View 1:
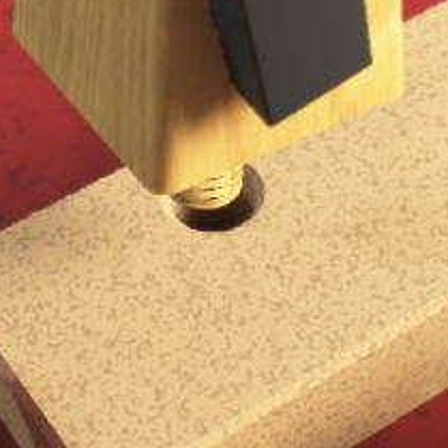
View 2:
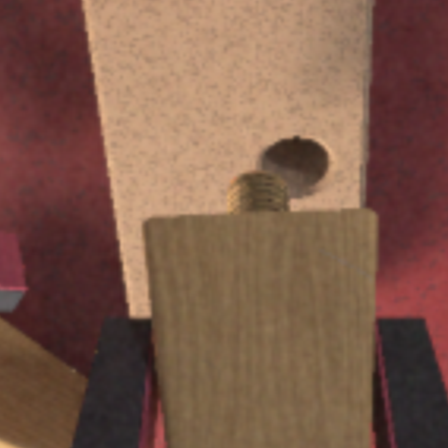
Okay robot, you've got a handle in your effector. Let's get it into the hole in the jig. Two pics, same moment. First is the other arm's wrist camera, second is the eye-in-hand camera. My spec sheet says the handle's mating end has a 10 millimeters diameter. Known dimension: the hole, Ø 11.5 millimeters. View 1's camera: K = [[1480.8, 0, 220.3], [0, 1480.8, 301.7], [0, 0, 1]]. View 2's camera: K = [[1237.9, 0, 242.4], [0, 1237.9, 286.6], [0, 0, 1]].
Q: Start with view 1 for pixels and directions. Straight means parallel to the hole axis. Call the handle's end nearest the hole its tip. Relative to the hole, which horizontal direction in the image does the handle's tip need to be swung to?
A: Right
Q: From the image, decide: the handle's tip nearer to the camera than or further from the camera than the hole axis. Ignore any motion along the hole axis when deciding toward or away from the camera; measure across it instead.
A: nearer
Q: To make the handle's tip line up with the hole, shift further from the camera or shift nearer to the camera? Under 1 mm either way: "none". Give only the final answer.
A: further
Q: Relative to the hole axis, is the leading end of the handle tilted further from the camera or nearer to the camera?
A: nearer
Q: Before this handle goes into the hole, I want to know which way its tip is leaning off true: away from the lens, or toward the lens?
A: Toward the lens
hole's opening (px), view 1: [212, 193]
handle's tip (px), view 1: [201, 182]
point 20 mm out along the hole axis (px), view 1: [203, 84]
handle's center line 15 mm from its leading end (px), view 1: [204, 88]
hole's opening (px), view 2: [296, 167]
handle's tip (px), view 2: [257, 190]
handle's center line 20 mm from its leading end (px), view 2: [261, 289]
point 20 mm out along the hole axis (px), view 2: [299, 250]
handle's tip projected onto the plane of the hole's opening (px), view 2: [257, 145]
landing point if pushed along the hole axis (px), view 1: [207, 241]
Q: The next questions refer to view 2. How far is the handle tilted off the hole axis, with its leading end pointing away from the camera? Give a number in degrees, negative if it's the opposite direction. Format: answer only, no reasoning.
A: -6
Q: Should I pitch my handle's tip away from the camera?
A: Yes.
